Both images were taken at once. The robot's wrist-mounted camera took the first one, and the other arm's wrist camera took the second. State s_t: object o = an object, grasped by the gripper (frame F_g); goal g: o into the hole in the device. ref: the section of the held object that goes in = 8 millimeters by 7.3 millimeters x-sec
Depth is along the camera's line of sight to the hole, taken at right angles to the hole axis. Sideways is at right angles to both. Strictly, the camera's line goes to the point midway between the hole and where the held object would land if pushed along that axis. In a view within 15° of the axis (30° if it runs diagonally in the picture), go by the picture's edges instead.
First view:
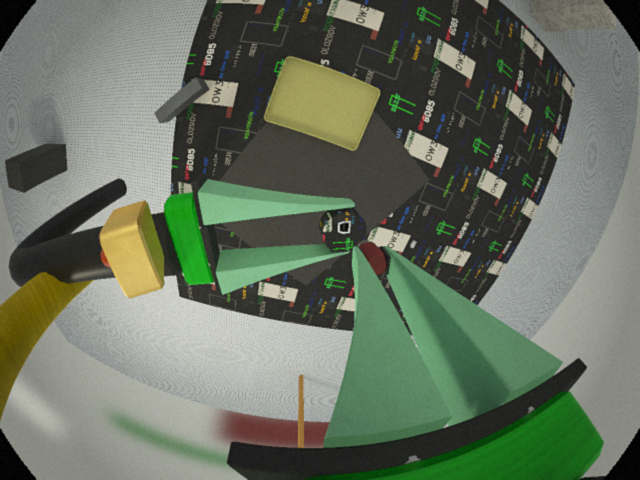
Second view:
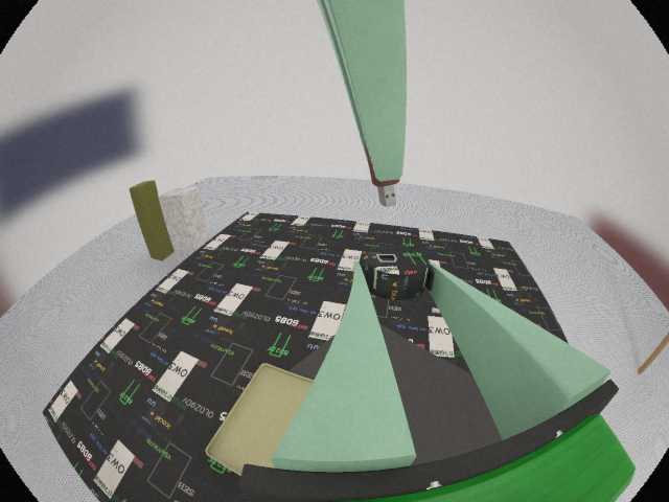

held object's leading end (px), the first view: [363, 245]
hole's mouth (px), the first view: [344, 227]
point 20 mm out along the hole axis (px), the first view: [351, 239]
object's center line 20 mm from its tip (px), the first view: [370, 256]
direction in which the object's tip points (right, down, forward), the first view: [-0.05, -0.30, 0.95]
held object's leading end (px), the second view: [389, 203]
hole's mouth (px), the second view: [387, 258]
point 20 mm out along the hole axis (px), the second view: [390, 223]
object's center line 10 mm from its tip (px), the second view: [386, 186]
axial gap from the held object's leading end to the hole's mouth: 29.0 mm
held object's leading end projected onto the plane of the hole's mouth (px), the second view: [385, 253]
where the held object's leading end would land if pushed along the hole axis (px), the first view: [351, 227]
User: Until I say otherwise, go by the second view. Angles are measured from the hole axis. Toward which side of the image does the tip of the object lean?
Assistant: Right
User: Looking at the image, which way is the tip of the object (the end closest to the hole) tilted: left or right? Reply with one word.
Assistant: right
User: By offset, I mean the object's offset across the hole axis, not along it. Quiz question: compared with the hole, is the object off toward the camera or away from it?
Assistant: Away from it
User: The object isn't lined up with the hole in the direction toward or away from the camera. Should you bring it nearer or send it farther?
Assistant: Nearer
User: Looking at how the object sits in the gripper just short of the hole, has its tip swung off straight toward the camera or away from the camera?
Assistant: Its tip has swung 11° away from the camera.
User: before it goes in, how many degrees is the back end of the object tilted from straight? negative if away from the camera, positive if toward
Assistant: +11°
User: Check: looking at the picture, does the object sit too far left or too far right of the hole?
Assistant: Too far left
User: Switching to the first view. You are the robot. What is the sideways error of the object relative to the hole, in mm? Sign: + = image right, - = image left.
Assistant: +5.1 mm
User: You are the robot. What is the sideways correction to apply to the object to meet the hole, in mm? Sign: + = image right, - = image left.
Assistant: -5.1 mm
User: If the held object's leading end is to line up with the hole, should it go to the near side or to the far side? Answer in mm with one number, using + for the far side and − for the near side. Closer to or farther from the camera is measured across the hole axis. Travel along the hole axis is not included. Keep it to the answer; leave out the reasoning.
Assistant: -3.5
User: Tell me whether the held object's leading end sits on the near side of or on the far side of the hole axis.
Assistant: far side
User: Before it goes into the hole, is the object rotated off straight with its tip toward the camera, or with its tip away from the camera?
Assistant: It's rotated with its tip away from the camera.
